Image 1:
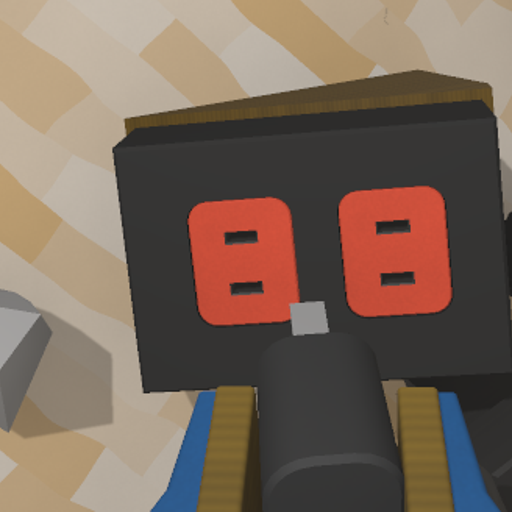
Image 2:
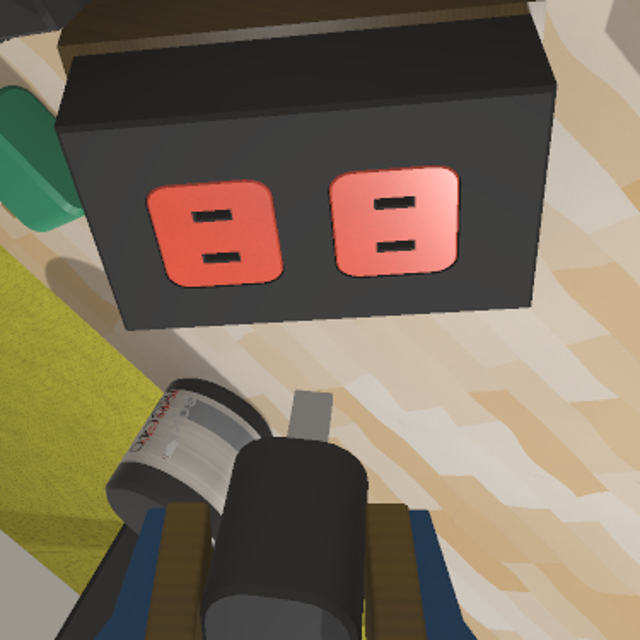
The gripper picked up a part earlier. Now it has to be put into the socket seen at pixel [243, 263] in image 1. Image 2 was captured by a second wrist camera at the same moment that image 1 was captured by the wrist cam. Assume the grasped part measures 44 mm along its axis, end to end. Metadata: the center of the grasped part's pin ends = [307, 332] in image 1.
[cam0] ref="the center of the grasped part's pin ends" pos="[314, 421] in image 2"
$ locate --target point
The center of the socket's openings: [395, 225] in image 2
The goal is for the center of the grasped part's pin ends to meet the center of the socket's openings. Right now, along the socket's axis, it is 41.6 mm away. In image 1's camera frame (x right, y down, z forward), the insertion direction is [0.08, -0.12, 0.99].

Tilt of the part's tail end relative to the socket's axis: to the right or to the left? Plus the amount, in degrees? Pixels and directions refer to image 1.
right, 11 degrees
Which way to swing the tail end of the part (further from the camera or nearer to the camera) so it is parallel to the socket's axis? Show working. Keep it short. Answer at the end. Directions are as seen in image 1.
Tip at [307, 332]
30 mm back along its center line: [325, 463]
If it were straight, that would be at [297, 423]
The difference has a component of 36.8 px further from the camera
At about 6.06 px/mm, that's 36.8 / 6.06 = 6.1 mm
Its tail end leans asin(6.1 / 30) = 12° that way, so its tip points nearer to the camera
So: nearer
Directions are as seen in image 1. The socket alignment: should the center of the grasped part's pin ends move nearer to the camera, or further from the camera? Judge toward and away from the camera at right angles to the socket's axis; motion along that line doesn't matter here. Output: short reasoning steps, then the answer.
Image 1: tip at [307, 332], socket at [243, 263]
Image 2: tip at [314, 421], socket at [395, 225]
Let g be the gap along the axis, d the offset away from image 1's camera, and s the offset to the right in image 1
s ≈ 16.2 mm
In image 1 it looks 8.1 mm out along the axis: 0.39 g + 0.92 d - 0.09 s = 8.1
In image 2 it looks 31.2 mm out along the axis: 0.74 g - 0.63 d - 0.25 s = 31.2
Solving: g = 41.5 mm, d = -7.2 mm
So: further
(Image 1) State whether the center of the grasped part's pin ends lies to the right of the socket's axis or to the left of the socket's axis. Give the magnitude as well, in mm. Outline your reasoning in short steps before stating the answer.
Tip at [307, 332], socket at [243, 263]
Gap along the axis ≈ 41.6 mm
Pushed straight in, it lands at [316, 250]
Its miss has a component of 68.2 px to the right
Scale that way ≈ 4.2 px/mm
Offset = 68.2 / 4.2 = 16.2 mm
So: right, 16.2 mm
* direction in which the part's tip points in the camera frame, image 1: [-0.06, -0.35, 0.93]
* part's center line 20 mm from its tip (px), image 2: [300, 519]
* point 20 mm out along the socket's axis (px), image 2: [406, 305]
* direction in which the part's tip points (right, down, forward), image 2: [0.18, -0.45, 0.87]
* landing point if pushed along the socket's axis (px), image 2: [307, 237]
